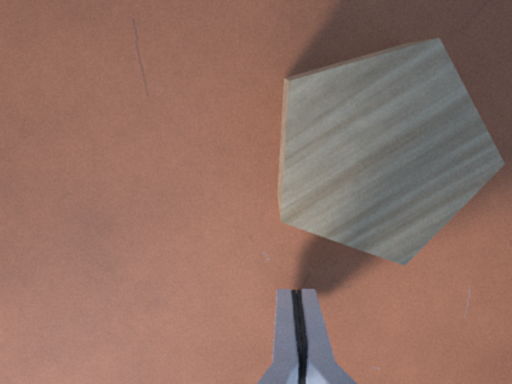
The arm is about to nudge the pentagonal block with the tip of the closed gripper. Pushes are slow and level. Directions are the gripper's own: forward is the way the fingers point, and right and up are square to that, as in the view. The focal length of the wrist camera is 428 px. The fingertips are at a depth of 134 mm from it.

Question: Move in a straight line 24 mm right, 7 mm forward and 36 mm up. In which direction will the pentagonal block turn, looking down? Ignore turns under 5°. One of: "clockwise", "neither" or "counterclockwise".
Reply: counterclockwise

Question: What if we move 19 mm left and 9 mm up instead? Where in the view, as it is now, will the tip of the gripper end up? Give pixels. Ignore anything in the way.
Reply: [234, 286]

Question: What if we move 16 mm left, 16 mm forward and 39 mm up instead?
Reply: [241, 174]
